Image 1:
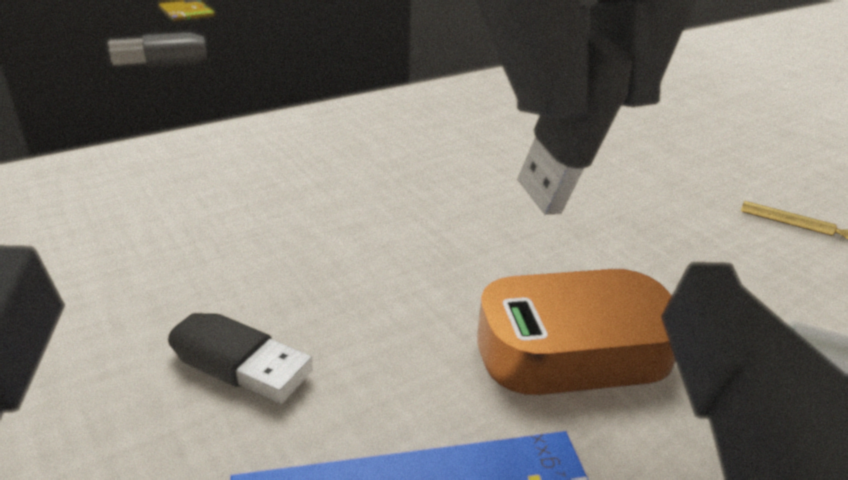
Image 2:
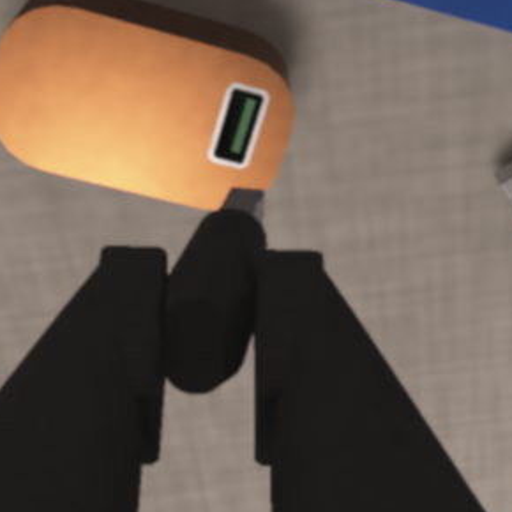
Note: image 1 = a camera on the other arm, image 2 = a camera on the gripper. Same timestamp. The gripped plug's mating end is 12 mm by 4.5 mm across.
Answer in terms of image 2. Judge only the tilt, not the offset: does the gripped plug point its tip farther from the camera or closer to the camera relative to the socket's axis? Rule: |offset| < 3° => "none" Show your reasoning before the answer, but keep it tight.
Tip at (246, 231)
30 mm back along its center line: (200, 332)
If it were straight, that would be at (250, 379)
The difference has a component of 42.8 px closer to the camera
At about 7.77 px/mm, that's 42.8 / 7.77 = 5.5 mm
Its back end leans asin(5.5 / 30) = 11° that way, so its tip points farther from the camera
So: Farther
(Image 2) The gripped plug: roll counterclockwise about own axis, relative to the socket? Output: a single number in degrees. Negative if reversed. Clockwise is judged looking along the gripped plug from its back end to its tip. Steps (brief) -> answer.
Across its tip, its midline runs from (229, 229) to (262, 232)
Matched to the socket, that would run from (229, 225) to (262, 236)
So it's rolled about 14° counterclockwise
So: 14
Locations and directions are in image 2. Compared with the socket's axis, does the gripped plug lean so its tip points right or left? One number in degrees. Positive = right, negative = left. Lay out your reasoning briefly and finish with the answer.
Tip at (246, 231)
30 mm back along its center line: (200, 332)
If it were straight, that would be at (250, 379)
The difference has a component of 47.8 px left
At about 9.87 px/mm, that's 47.8 / 9.87 = 4.8 mm
Its back end leans asin(4.8 / 30) = 9° that way, so its tip points right
So: 9
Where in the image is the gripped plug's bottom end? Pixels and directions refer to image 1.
(538, 197)
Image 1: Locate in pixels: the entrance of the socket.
(524, 318)
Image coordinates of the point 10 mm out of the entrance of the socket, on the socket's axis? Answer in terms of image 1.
(529, 283)
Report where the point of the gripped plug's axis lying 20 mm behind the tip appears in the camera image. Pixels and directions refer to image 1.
(577, 112)
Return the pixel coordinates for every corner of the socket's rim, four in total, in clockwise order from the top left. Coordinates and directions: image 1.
(506, 301), (527, 300), (544, 335), (521, 337)
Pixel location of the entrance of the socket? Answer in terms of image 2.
(238, 126)
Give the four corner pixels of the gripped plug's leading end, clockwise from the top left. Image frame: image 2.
(231, 186), (265, 189), (260, 274), (227, 271)
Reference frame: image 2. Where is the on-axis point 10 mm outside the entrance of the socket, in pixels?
(238, 153)
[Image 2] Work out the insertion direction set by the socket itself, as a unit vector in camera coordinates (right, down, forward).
[-0.05, -0.51, 0.86]
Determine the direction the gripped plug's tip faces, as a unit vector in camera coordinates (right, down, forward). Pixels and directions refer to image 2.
[0.11, -0.34, 0.93]
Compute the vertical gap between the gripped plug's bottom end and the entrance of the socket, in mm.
32.2
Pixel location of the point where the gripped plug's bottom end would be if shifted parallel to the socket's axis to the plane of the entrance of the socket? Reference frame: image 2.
(243, 130)
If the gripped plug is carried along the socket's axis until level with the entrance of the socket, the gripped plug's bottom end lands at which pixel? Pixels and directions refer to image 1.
(519, 317)
